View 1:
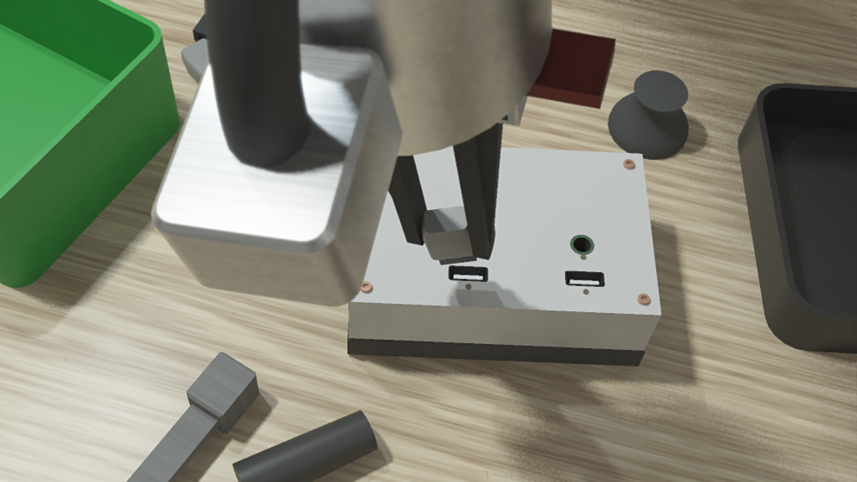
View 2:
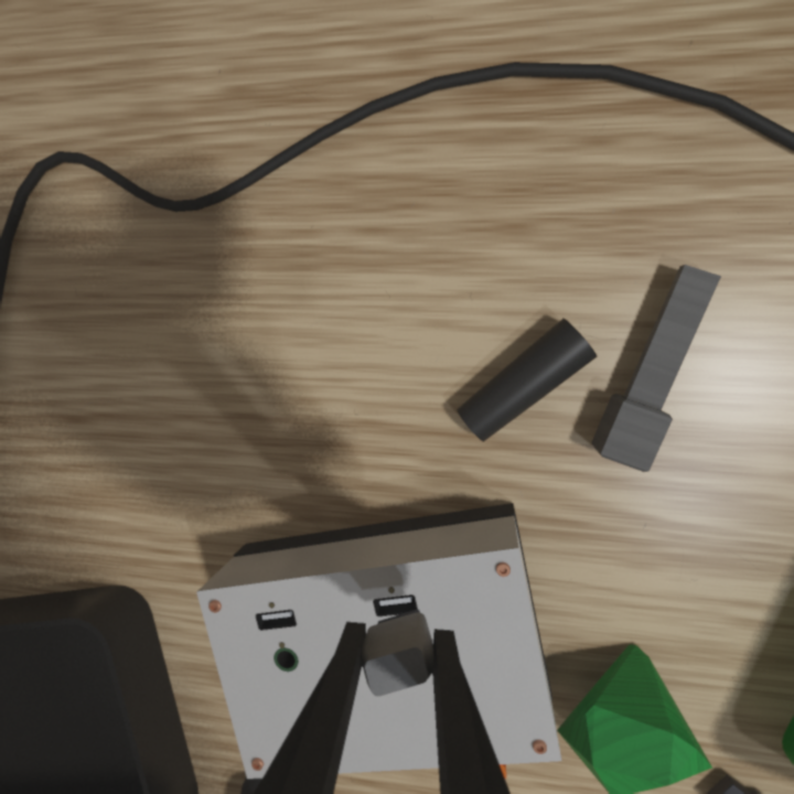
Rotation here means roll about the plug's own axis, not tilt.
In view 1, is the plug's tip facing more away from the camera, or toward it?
Away

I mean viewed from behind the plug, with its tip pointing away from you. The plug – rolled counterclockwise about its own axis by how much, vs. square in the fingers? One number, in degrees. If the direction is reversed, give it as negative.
20
